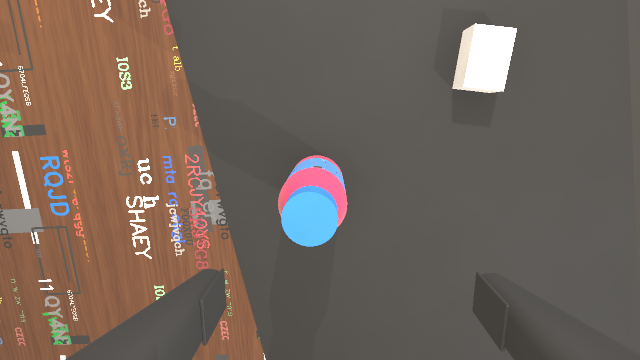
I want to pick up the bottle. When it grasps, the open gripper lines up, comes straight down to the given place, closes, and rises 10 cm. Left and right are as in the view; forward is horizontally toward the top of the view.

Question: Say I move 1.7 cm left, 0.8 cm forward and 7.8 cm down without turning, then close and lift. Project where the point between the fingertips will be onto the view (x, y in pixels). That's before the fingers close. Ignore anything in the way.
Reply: (309, 201)

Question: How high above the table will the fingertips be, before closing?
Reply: 7.2 cm

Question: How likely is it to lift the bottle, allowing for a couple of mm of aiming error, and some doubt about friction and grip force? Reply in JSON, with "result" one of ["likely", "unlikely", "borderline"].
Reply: {"result": "likely"}
